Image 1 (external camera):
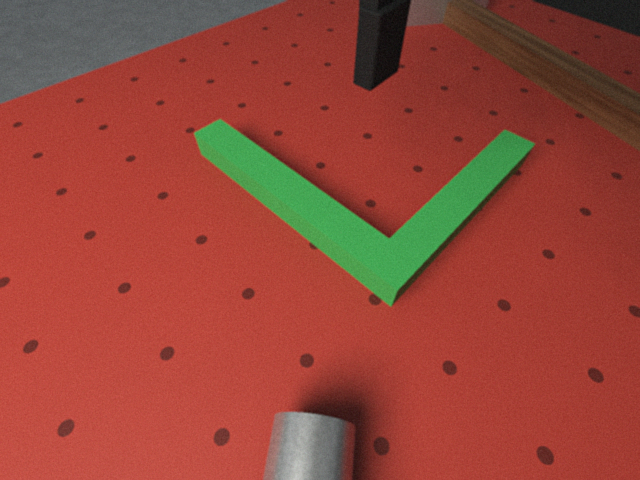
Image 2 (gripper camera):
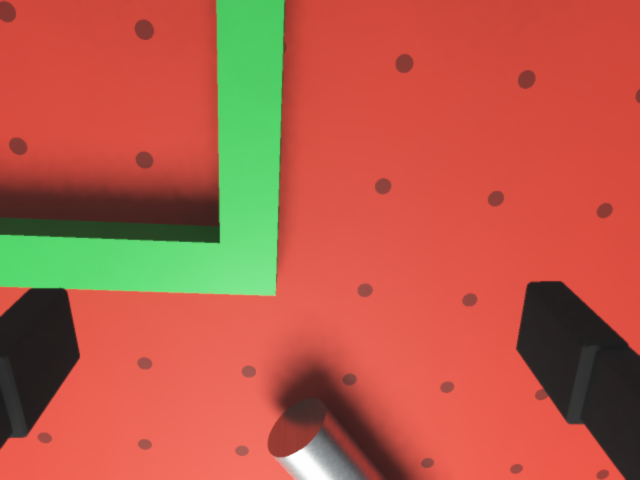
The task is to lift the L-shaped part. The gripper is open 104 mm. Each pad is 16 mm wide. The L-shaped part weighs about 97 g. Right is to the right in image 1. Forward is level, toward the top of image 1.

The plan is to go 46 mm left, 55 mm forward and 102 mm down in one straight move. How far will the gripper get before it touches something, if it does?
About 104 mm
